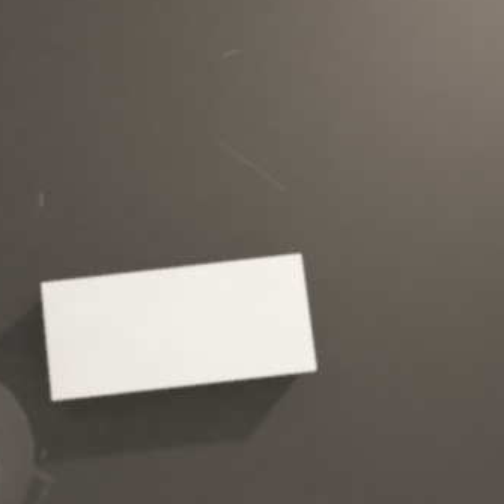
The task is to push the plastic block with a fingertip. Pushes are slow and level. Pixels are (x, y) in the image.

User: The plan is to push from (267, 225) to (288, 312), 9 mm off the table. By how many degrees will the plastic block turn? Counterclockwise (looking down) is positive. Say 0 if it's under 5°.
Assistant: -22
